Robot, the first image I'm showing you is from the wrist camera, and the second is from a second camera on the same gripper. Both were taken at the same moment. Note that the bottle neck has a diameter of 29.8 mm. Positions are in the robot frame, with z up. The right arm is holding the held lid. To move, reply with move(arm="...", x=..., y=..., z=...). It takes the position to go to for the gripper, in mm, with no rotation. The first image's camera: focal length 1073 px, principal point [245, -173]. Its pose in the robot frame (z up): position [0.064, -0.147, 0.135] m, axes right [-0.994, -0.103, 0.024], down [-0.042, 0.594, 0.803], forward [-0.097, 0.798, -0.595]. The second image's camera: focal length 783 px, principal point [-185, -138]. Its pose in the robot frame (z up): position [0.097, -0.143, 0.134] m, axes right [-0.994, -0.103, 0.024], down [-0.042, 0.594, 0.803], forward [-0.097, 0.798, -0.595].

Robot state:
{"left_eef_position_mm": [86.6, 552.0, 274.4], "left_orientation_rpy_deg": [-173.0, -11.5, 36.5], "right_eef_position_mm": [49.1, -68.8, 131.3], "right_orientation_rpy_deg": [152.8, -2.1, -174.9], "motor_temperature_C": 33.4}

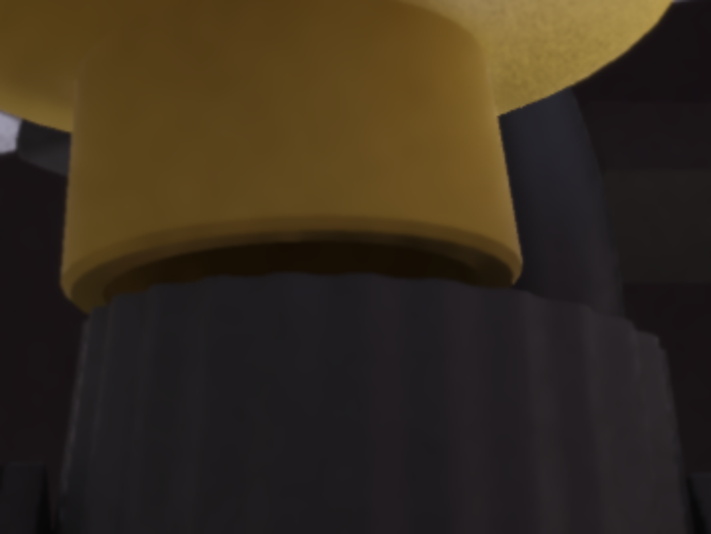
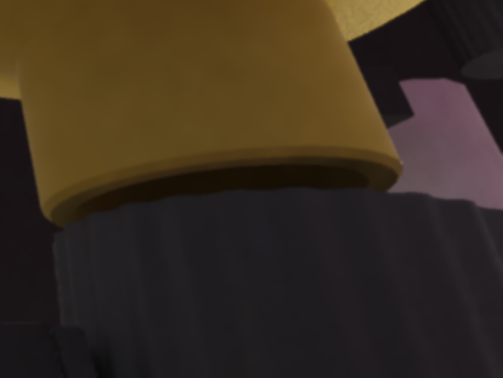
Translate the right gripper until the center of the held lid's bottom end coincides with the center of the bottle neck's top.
move(arm="right", x=54.2, y=-70.8, z=128.2)
